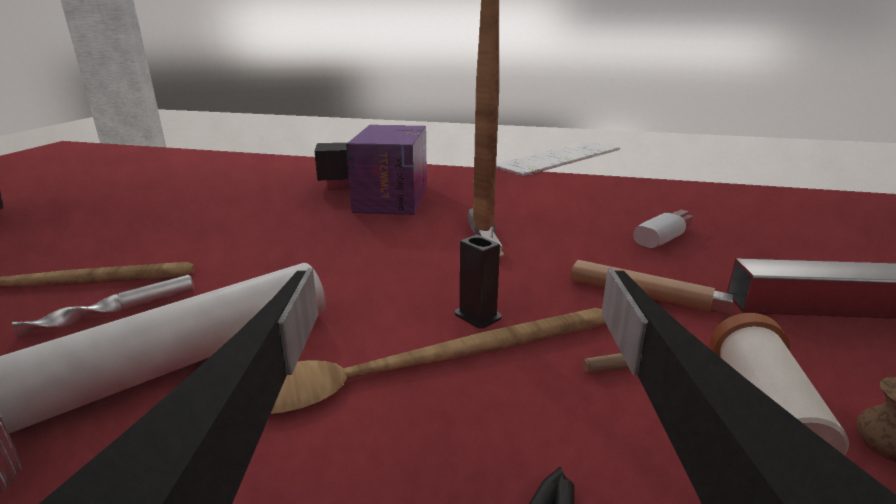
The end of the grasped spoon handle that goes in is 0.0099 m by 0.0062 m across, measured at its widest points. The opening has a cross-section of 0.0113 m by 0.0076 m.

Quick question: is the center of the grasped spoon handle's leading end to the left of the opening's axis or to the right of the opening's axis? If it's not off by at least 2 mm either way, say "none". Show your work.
Leading end at (483, 228), opening at (480, 242)
Gap along the axis ≈ 6.7 mm
Pushed straight in, it lands at (482, 243)
Its miss has a component of 2.8 px right
Scale that way ≈ 2.3 px/mm
Offset = 2.8 / 2.3 = 1.2 mm
So: none
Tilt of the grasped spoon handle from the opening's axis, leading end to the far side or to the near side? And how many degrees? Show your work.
If it were straight, the grasped spoon handle would be seen about 68° from end-on
It's seen about 68° from end-on
Its back end leans 68 - 68 = 0°
So: 0°
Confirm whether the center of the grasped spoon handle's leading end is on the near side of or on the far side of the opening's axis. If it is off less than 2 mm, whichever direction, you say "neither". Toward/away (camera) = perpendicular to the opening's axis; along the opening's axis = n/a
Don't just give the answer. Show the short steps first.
Leading end at (483, 228), opening at (480, 242)
Gap along the axis ≈ 6.7 mm
Pushed straight in, it lands at (482, 243)
Its miss has a component of 1.1 px to the near side
Scale that way ≈ 0.91 px/mm
Offset = 1.1 / 0.91 = 1.2 mm
So: neither
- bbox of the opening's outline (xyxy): [468, 237, 491, 246]
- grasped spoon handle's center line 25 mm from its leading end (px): (484, 172)
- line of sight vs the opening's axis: 67°
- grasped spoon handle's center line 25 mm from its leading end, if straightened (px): (484, 172)
